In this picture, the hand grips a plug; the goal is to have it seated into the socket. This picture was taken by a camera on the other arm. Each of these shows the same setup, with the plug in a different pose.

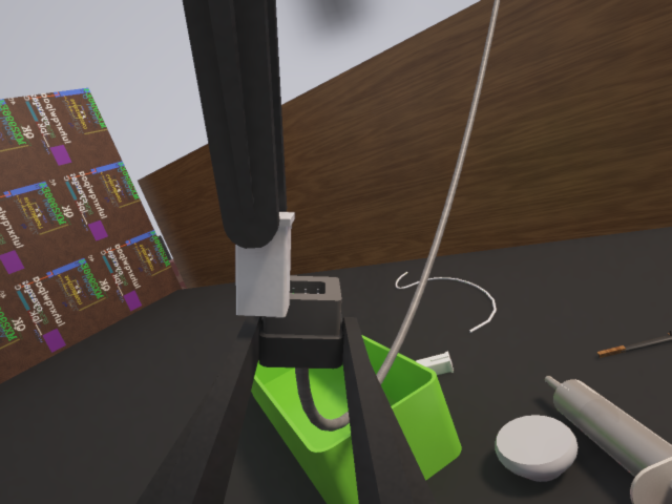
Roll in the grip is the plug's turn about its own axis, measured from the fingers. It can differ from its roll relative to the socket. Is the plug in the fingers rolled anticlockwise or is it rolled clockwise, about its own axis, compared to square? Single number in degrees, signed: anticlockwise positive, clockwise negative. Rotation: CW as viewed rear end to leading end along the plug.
0
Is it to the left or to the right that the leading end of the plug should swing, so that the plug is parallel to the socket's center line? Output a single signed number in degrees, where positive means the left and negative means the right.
0
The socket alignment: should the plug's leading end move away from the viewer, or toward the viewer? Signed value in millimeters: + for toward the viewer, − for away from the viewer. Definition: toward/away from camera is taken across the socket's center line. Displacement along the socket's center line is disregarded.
-20.0
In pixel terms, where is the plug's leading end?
[263, 310]
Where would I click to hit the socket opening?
[303, 287]

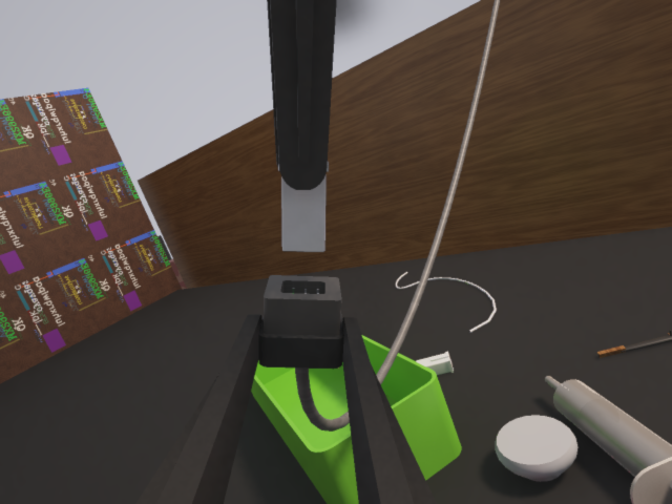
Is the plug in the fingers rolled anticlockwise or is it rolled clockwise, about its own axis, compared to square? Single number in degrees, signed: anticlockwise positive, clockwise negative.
-8
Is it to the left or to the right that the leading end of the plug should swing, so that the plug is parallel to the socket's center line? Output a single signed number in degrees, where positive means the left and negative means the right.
2
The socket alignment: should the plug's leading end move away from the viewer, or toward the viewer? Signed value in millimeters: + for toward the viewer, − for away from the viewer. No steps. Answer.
4.2
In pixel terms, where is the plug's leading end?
[304, 247]
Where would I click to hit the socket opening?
[303, 287]

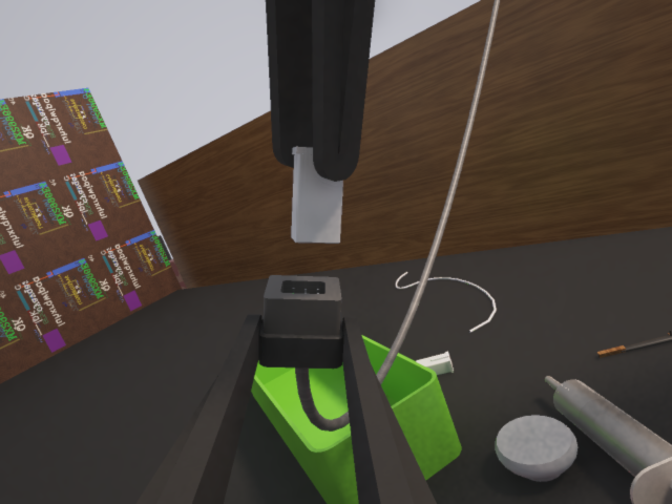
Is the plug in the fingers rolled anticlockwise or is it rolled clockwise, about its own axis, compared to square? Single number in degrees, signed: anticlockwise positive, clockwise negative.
-31
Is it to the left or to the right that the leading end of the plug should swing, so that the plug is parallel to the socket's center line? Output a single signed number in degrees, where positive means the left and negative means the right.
-1
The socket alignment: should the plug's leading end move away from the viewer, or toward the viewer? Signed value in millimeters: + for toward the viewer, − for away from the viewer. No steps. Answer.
-5.0
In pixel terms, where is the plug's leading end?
[315, 240]
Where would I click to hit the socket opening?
[303, 287]
